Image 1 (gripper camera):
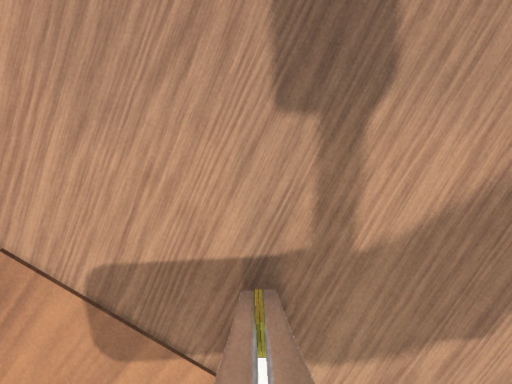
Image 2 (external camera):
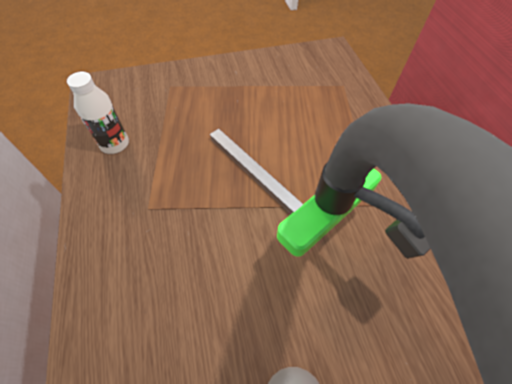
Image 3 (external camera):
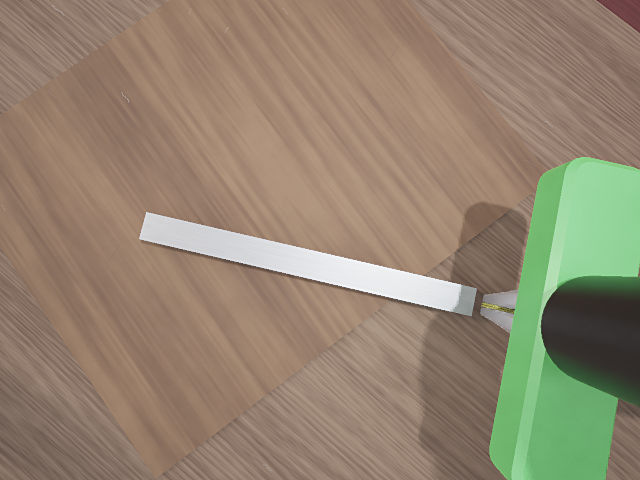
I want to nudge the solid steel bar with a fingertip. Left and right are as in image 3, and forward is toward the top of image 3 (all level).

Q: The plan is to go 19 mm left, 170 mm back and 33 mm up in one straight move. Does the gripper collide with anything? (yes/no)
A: no
